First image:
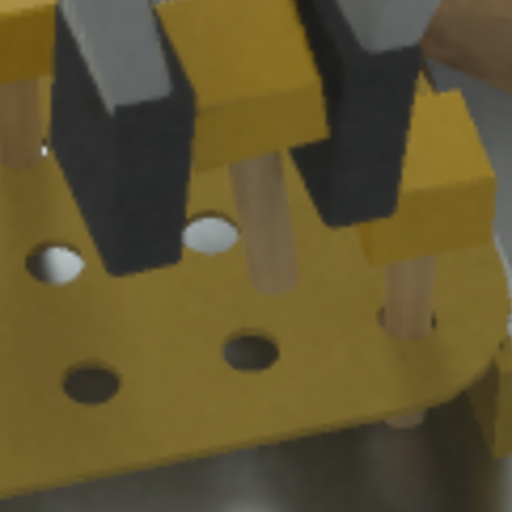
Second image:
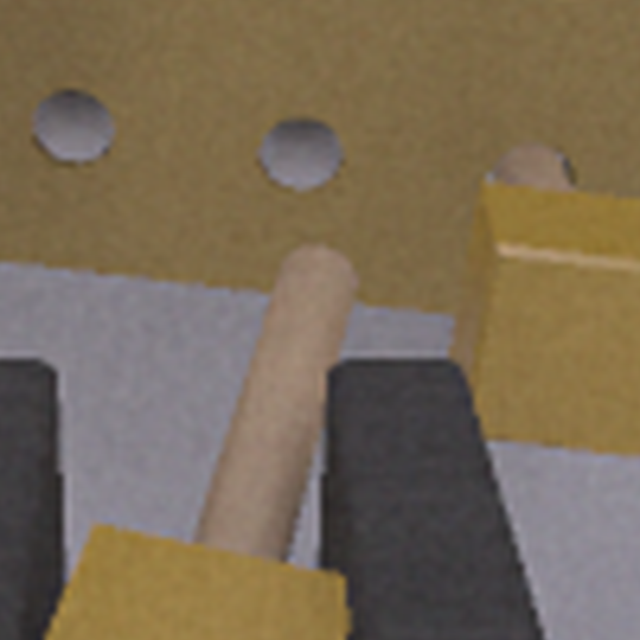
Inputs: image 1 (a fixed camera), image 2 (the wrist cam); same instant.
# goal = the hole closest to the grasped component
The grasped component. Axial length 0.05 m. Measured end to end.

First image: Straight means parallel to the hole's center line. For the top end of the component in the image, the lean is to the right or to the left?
left
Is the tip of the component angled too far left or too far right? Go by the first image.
Too far right
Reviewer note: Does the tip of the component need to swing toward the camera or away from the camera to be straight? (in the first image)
The tip needs to swing 11° toward the camera.
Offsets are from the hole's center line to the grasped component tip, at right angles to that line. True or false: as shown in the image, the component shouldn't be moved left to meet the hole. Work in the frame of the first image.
False
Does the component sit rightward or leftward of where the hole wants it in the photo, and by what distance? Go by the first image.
Rightward, 2.8 mm
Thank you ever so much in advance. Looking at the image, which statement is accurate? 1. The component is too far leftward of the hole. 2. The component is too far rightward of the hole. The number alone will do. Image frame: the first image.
2
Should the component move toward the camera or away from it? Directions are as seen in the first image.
away
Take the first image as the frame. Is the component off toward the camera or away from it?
toward
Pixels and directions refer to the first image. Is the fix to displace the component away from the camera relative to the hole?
Yes
